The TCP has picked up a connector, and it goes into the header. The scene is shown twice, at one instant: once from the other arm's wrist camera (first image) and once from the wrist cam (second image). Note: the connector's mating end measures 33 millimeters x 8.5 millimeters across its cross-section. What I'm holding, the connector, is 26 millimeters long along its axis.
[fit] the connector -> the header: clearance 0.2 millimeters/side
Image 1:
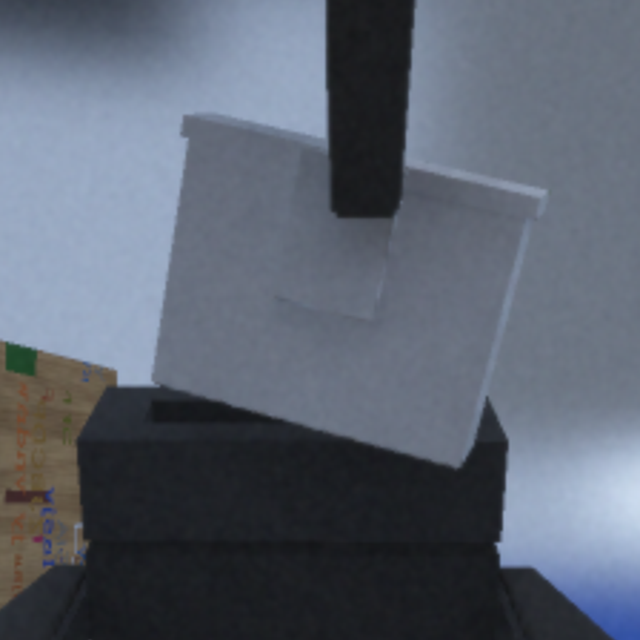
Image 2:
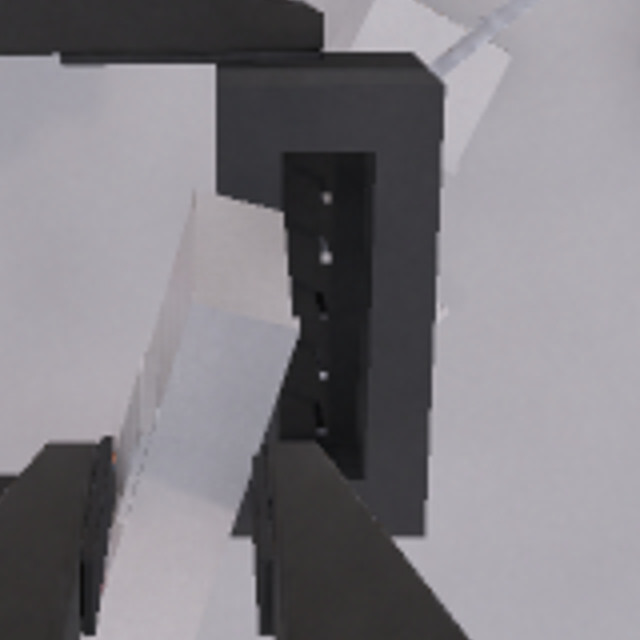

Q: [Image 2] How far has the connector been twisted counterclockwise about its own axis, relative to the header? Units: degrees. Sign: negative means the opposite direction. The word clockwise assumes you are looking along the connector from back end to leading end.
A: -15.6
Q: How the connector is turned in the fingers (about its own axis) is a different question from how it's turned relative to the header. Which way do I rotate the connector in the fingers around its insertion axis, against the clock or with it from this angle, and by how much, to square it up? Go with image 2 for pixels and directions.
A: Against the clock, 15.6°
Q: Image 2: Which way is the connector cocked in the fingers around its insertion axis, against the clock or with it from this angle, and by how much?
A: With the clock, 15.6°
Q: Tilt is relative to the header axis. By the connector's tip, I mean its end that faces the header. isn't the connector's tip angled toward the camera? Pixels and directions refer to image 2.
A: yes
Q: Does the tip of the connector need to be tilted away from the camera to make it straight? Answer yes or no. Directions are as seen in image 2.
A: yes
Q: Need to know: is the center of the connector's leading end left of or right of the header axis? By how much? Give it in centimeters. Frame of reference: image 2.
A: left, 1.33 cm
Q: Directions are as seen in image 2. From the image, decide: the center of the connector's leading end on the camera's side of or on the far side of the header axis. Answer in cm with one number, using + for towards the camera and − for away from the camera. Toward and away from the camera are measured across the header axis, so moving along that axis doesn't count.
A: -0.07
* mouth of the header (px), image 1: (292, 411)
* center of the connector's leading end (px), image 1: (312, 416)
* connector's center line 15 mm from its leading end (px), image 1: (342, 271)
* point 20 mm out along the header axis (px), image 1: (292, 231)
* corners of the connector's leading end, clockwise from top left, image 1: (150, 383), (180, 367), (472, 448), (459, 470)
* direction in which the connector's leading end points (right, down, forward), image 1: [-0.19, 0.89, 0.41]
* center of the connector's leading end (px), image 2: (192, 351)
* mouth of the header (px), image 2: (325, 320)
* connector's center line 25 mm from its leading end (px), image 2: (189, 484)
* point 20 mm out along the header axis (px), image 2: (339, 378)
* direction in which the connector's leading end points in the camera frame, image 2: [0.03, -0.50, 0.87]
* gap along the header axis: 0.34 cm
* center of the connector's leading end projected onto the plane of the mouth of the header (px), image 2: (192, 342)
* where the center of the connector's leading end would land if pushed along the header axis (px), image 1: (312, 447)
